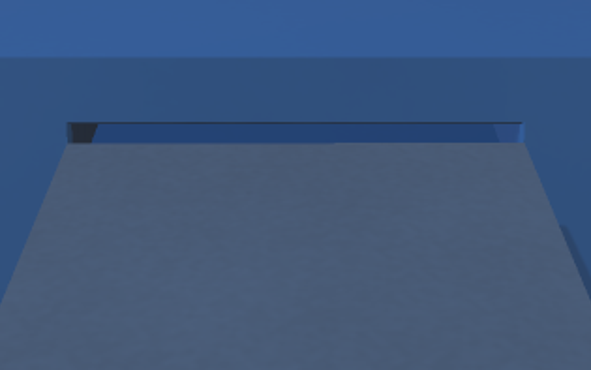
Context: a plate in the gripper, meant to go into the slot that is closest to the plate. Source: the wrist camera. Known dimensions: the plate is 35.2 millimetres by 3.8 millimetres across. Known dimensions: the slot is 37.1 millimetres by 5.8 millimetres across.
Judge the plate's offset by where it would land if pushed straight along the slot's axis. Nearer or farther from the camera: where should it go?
farther
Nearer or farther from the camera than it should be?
nearer
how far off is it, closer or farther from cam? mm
closer, 2.7 mm
